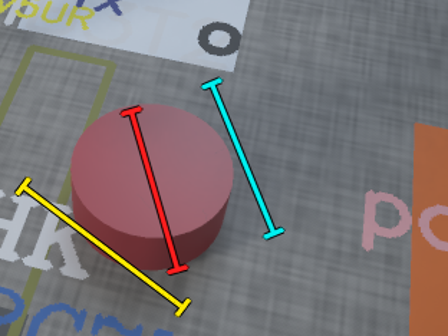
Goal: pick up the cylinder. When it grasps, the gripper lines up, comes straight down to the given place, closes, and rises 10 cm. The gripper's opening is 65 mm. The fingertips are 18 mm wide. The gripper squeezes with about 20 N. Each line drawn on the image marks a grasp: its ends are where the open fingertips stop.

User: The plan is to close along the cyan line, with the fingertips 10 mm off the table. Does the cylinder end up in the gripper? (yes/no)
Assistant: no
